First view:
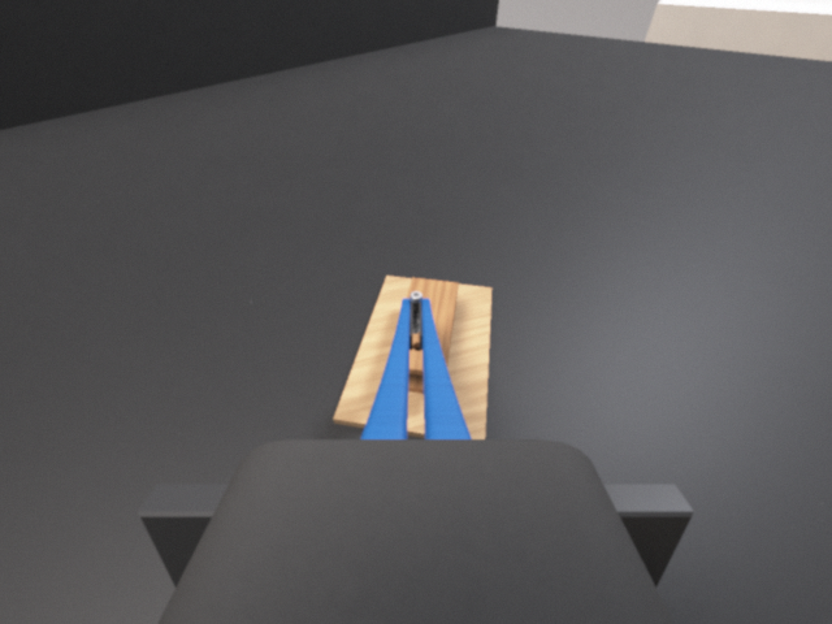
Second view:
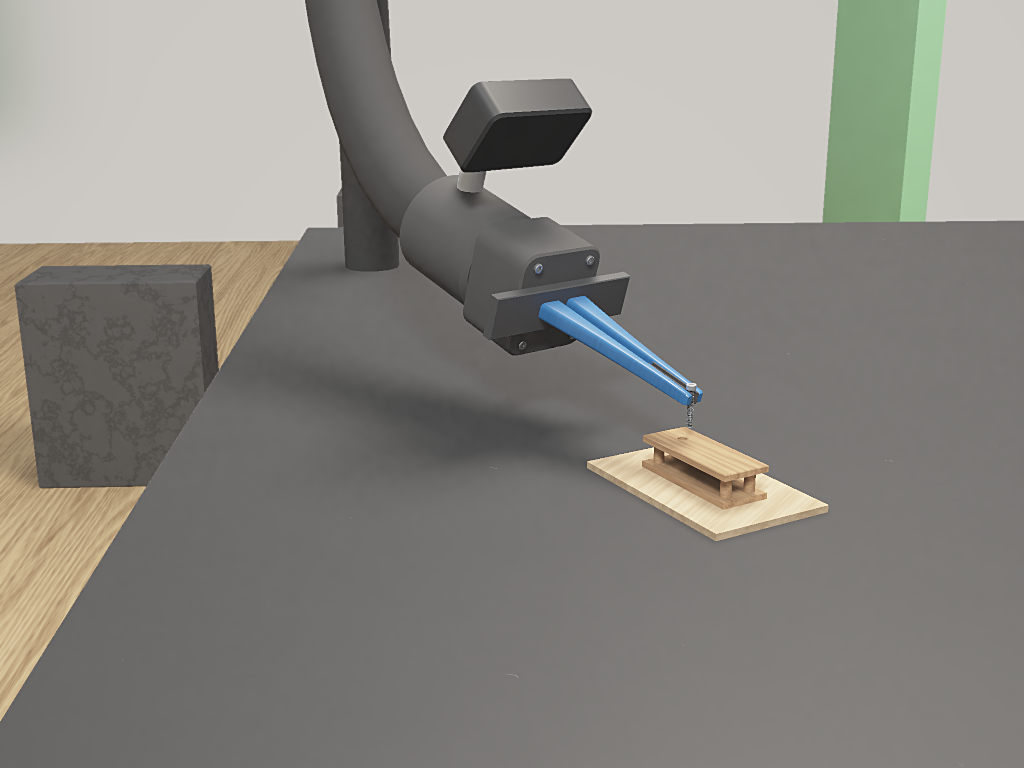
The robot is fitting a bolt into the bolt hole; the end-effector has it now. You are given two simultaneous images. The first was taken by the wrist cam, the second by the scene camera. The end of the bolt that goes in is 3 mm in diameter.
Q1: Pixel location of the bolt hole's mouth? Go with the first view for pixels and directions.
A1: [418, 346]
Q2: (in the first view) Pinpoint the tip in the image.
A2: [415, 331]
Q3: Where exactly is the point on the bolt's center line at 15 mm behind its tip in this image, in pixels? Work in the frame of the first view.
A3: [416, 304]
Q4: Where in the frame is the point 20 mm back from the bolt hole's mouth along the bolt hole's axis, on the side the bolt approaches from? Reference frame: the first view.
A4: [418, 311]
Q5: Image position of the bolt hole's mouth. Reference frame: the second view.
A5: [682, 438]
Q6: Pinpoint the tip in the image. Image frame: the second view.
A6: [689, 426]
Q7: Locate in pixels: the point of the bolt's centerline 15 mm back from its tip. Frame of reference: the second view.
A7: [690, 395]
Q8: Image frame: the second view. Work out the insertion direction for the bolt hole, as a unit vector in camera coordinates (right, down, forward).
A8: [0.00, 0.96, 0.29]
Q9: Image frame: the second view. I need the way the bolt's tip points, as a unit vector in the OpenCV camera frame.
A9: [0.00, 0.95, 0.31]
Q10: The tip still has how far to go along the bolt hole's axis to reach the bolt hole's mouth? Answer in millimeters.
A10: 6.0 mm
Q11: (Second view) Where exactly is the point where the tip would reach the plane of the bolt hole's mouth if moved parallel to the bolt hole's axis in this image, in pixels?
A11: [688, 439]
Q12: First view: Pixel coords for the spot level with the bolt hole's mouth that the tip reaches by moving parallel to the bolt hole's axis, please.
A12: [415, 341]
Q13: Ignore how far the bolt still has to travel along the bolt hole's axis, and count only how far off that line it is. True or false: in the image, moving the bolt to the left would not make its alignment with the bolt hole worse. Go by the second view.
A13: True
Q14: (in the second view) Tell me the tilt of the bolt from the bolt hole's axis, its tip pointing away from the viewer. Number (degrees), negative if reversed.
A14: 1
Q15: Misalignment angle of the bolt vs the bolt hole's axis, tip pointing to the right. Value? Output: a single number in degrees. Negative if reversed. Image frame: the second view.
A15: 0
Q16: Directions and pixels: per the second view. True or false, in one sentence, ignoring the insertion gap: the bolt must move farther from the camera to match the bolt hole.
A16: True, it must move farther from the camera.
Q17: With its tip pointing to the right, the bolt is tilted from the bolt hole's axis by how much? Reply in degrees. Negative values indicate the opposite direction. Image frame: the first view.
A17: 0
